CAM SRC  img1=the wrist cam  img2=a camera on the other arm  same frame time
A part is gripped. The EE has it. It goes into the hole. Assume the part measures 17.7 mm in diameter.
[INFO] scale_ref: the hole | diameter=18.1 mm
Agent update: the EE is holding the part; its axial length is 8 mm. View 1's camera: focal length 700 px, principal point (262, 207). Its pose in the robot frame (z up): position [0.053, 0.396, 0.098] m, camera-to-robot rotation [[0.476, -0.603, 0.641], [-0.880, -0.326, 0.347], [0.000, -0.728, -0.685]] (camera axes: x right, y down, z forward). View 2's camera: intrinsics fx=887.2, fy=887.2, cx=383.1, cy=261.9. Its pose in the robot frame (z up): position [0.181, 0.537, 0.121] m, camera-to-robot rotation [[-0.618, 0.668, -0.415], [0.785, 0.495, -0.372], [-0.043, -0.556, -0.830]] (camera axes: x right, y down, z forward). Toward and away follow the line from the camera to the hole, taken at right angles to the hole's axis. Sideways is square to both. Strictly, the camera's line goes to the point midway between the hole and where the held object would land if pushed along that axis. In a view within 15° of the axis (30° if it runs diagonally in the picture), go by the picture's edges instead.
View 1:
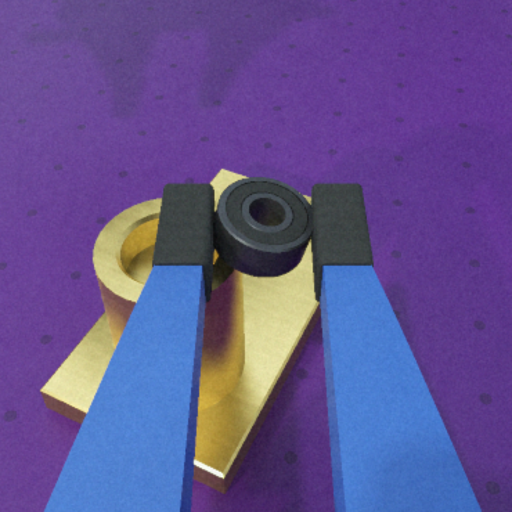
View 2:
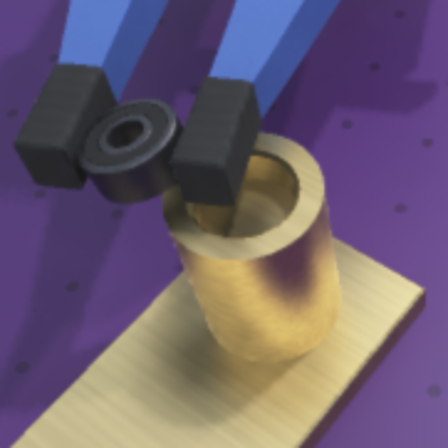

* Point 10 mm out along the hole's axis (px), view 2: (232, 154)
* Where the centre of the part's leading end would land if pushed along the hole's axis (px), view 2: (150, 177)
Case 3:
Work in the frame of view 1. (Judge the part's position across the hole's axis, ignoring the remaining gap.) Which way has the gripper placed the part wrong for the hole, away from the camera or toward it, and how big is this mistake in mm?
Toward the camera, 2.8 mm.
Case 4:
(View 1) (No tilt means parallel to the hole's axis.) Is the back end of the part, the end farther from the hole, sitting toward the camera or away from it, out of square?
Toward the camera
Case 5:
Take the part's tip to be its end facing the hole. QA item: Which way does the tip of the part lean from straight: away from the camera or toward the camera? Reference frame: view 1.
The tip leans 5° away from the camera.
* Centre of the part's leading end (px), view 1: (258, 238)
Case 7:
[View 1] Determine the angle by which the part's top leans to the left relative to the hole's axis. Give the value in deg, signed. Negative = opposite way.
-12
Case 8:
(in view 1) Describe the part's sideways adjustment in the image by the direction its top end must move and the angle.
Left, 12°
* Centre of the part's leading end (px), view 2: (145, 165)
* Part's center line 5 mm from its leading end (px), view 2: (132, 144)
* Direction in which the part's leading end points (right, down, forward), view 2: [0.24, 0.62, 0.74]
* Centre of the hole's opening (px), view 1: (167, 247)
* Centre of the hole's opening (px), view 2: (243, 193)
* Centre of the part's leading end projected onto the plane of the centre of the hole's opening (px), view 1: (258, 251)
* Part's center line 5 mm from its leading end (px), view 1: (264, 221)
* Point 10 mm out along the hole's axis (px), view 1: (162, 208)
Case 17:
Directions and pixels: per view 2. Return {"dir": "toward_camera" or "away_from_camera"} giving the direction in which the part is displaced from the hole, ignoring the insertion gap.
{"dir": "away_from_camera"}
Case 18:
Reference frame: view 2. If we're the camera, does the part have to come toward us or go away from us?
toward us
